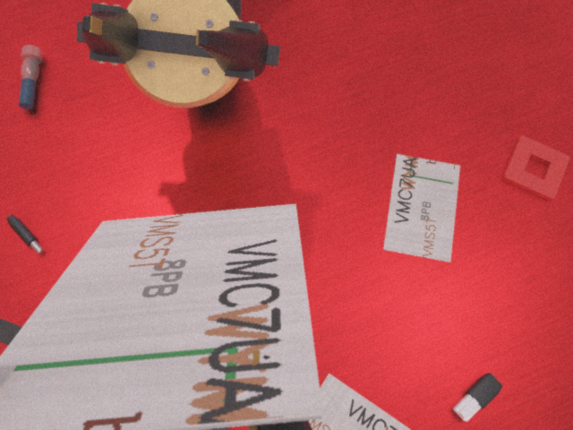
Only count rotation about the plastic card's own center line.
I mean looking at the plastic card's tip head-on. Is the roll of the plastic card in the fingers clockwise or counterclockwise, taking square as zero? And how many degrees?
clockwise, 10 deg

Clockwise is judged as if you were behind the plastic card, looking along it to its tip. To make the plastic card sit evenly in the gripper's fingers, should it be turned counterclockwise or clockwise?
clockwise
